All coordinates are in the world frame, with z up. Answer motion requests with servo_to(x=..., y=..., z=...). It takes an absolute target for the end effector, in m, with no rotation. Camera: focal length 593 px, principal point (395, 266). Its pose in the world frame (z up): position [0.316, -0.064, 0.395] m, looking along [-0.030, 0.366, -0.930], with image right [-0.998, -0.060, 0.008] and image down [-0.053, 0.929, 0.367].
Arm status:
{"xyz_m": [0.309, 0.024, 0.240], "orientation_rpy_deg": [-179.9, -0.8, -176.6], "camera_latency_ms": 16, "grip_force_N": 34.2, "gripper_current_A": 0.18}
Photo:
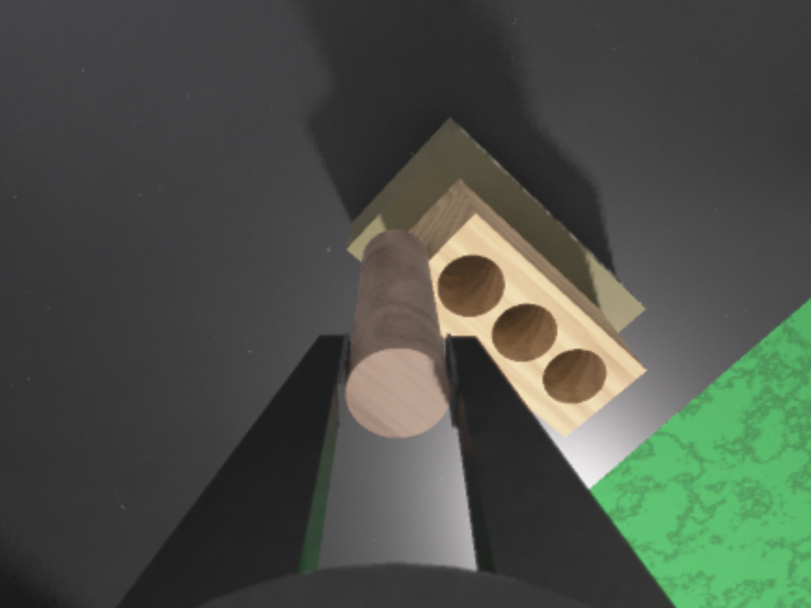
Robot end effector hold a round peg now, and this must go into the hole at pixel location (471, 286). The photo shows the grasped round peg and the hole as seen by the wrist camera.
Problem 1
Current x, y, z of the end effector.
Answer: [0.309, 0.024, 0.240]

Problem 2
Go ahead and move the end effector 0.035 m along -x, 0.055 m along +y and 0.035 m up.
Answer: servo_to(x=0.274, y=0.079, z=0.275)
